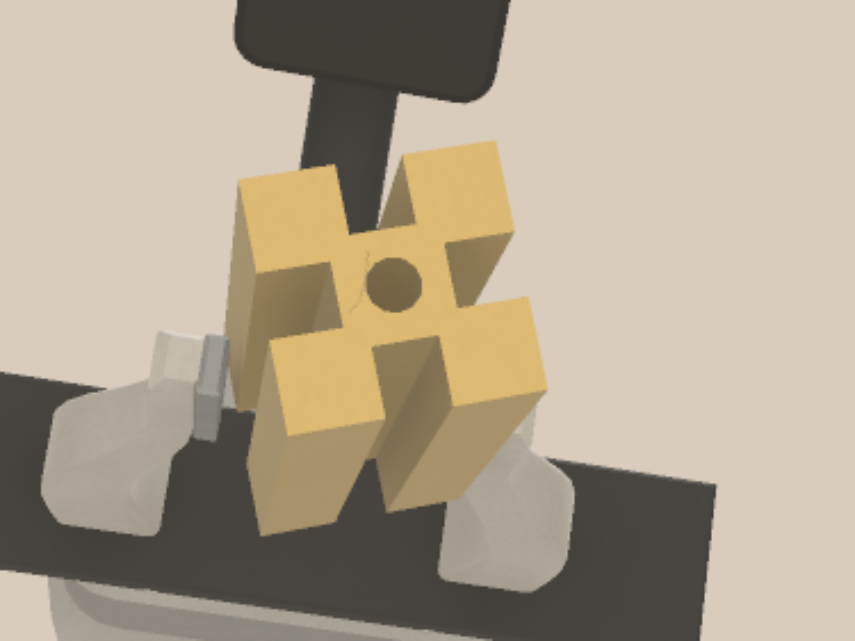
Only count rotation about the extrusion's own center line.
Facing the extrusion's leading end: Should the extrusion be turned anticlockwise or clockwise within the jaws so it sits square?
clockwise

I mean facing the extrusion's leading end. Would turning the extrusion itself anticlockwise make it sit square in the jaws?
no

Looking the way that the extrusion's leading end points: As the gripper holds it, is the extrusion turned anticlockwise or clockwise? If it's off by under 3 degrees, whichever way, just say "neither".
clockwise

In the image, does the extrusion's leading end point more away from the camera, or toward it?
toward

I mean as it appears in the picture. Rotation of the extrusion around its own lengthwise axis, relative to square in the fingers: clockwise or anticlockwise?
anticlockwise
